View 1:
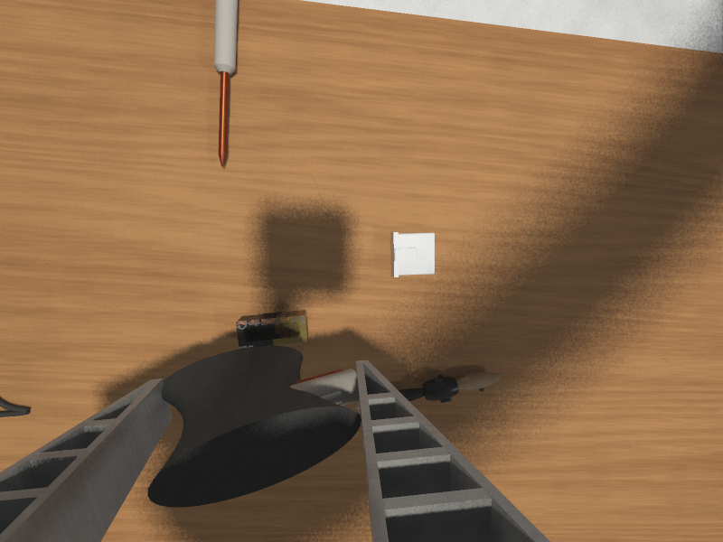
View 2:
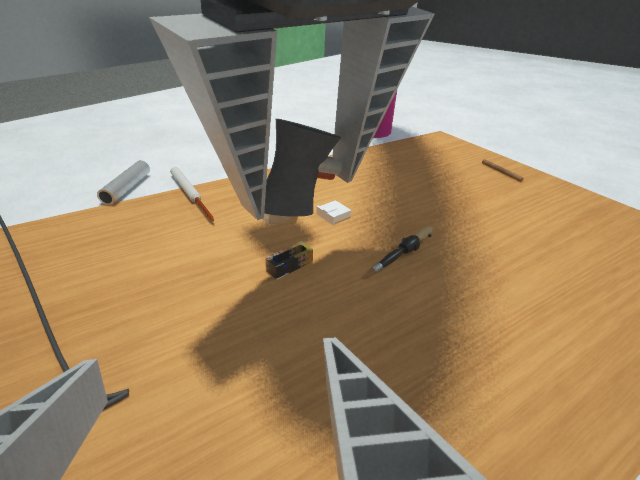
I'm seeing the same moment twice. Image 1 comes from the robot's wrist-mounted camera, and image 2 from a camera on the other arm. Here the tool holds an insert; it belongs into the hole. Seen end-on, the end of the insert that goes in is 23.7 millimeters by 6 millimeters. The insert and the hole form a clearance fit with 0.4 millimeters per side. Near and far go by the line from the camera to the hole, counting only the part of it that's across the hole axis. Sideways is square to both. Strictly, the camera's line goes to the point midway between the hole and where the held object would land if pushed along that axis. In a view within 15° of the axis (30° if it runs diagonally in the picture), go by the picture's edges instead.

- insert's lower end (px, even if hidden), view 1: (233, 365)
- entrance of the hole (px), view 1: (272, 331)
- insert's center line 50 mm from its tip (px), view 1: (263, 440)
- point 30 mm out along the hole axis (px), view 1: (259, 356)
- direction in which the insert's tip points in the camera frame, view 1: [-0.45, -0.12, 0.88]
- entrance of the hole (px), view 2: (289, 253)
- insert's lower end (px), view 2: (279, 221)
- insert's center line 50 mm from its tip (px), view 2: (307, 138)
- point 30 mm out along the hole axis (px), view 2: (289, 212)
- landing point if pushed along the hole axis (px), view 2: (279, 261)
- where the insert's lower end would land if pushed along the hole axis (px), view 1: (250, 340)
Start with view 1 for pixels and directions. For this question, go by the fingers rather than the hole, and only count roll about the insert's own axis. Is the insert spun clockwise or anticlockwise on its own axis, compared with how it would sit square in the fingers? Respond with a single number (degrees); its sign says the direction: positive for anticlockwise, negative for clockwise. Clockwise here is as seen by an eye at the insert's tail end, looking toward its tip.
-1
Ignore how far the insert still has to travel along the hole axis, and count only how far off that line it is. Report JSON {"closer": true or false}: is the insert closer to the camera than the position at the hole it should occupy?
{"closer": false}
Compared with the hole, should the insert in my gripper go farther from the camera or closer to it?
It should go closer to the camera.
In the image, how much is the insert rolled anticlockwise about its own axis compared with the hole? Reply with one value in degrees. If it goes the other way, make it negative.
0
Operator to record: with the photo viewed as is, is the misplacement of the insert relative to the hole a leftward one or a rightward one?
Leftward
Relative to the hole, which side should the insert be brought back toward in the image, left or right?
Right
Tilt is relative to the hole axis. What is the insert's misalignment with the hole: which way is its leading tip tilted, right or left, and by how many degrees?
Left, 19 degrees
